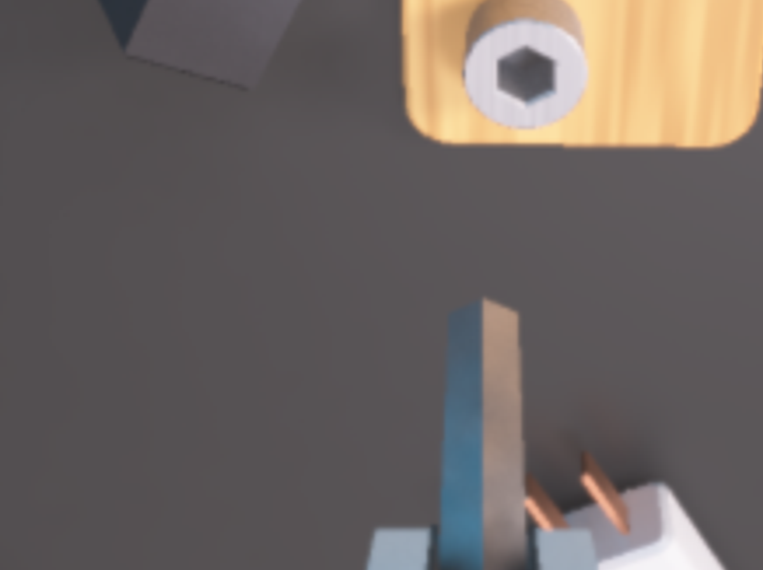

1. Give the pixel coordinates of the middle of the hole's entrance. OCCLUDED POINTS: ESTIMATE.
(525, 76)
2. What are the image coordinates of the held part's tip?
(483, 324)
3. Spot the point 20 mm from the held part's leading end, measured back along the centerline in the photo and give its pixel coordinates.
(483, 460)
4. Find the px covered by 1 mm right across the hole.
6.6
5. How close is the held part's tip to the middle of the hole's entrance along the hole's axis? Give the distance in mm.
44.5 mm
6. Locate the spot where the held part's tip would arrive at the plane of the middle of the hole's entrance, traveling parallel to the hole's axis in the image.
(491, 131)
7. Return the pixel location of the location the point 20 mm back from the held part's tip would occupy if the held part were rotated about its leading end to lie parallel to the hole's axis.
(477, 453)
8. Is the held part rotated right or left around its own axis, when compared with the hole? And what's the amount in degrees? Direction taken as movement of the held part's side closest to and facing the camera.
0.0 deg
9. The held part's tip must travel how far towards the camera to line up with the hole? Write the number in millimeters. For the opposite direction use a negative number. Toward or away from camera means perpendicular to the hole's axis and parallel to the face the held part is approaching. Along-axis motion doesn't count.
+9.7
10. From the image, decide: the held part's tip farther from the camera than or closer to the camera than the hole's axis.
Farther
